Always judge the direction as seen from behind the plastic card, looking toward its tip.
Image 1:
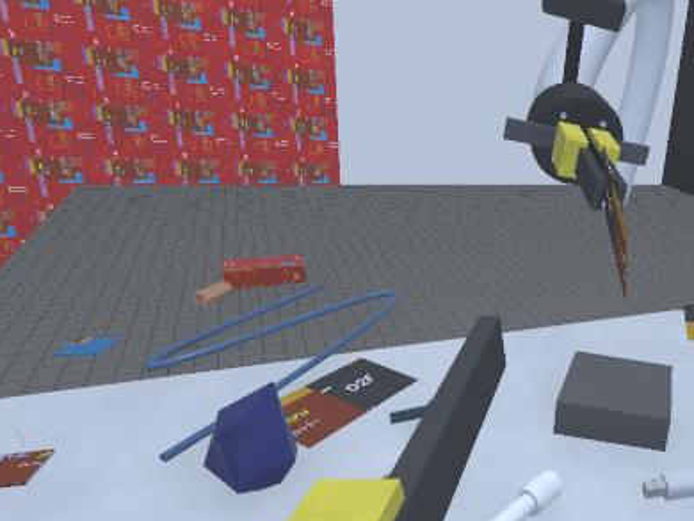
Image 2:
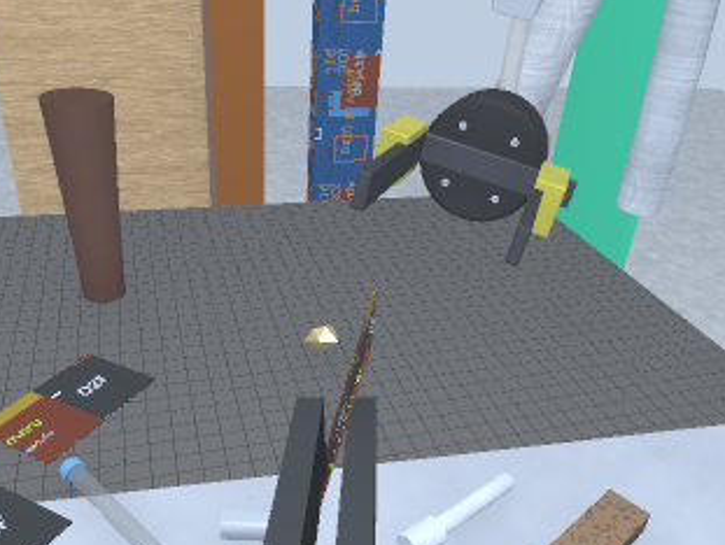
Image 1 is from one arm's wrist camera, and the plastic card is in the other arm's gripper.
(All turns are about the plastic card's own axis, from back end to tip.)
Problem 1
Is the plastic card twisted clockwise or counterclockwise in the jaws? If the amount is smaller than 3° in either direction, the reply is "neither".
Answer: Clockwise
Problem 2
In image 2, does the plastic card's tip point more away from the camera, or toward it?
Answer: Away
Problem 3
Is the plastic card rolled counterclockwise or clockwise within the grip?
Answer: Clockwise
